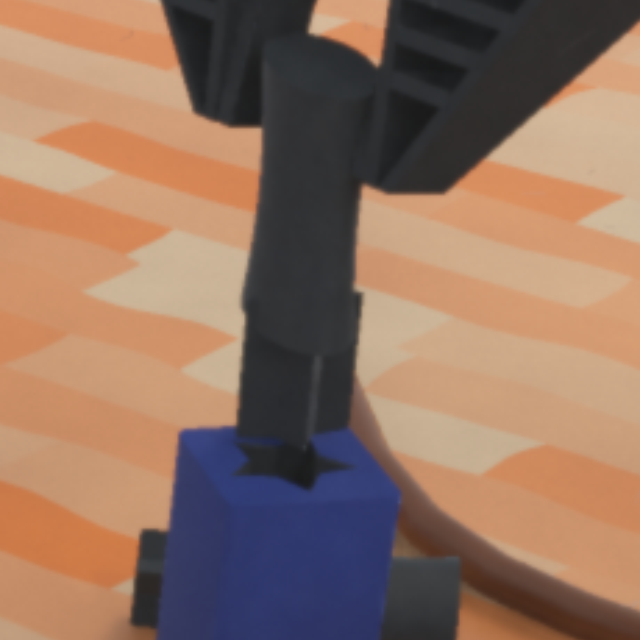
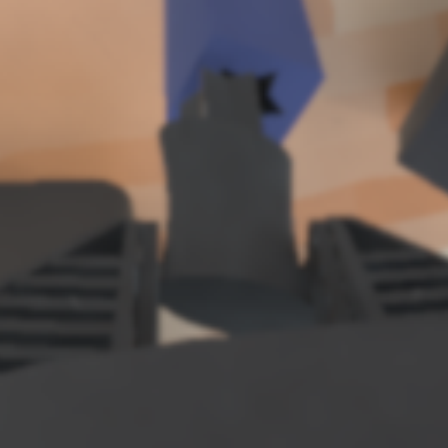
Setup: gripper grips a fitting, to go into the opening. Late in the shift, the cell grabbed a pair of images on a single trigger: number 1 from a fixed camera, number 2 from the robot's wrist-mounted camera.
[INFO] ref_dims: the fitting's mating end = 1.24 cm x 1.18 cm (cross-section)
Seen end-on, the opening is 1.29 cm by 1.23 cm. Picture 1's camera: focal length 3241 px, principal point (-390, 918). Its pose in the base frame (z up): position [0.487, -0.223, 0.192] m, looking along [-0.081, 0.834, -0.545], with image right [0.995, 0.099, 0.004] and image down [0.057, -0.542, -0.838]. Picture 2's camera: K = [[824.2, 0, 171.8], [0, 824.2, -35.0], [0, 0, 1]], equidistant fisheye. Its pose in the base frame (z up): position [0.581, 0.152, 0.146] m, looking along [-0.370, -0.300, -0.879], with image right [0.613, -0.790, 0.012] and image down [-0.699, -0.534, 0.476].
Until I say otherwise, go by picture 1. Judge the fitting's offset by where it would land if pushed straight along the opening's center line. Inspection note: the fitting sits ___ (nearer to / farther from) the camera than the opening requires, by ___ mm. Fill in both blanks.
Farther from, 4.3 mm
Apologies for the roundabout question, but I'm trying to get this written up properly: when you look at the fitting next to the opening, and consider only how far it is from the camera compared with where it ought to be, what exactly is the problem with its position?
It's too far from the camera
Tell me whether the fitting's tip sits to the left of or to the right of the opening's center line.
Left
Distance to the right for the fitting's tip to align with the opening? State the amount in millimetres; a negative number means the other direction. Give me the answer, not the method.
0.7
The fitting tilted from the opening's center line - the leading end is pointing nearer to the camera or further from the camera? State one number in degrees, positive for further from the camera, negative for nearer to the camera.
1
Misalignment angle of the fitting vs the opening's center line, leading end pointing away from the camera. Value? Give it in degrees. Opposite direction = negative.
1
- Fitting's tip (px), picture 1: (286, 426)
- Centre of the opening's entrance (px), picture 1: (288, 462)
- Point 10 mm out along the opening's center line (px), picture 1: (299, 373)
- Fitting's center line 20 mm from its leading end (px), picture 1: (303, 247)
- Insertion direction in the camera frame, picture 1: [0.00, 0.84, 0.55]
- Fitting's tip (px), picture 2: (222, 95)
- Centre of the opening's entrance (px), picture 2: (244, 100)
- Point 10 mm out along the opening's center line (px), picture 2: (250, 142)
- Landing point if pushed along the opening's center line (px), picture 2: (221, 87)
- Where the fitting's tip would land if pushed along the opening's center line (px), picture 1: (283, 444)
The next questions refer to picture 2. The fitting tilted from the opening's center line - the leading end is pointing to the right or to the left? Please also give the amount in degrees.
1° right
